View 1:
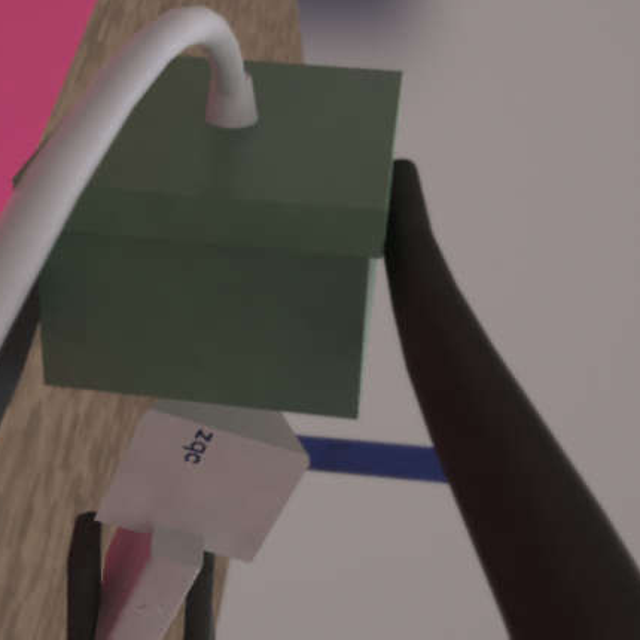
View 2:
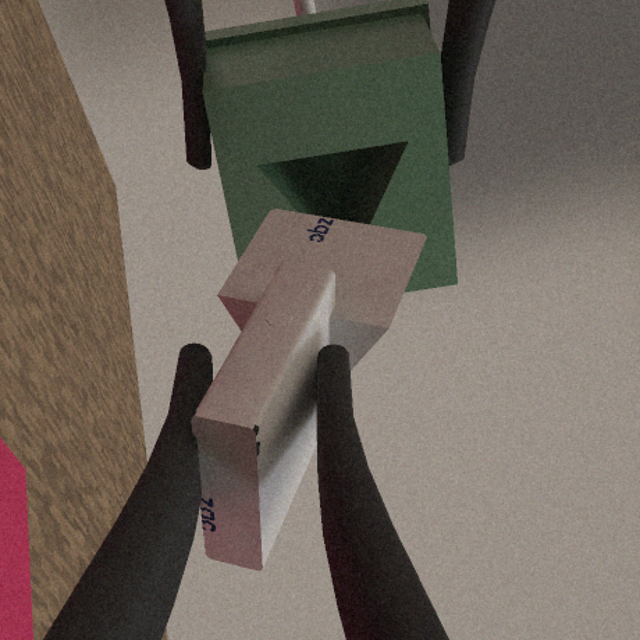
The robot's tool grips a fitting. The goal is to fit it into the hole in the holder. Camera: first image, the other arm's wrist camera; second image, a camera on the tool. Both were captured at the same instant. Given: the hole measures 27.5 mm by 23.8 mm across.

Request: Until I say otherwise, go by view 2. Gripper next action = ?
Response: Tilt the fitting's tail end 21° right and 4° to the near side, pivoting on its leading end. Turn it 9° counterclockwise, as seen from its tail end. Shift the fitting 3.7 mm to the near side. Then guide it straight in.
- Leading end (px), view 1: (232, 398)
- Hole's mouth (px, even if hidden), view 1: (229, 311)
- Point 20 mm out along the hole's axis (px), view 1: (227, 423)
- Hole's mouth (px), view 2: (338, 194)
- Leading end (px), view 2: (348, 257)
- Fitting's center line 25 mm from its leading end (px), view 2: (303, 347)
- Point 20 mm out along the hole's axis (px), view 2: (346, 243)
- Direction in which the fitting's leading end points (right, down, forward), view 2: [0.30, -0.65, 0.70]
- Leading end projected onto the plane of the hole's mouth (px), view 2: (340, 212)
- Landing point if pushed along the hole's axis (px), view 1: (233, 298)
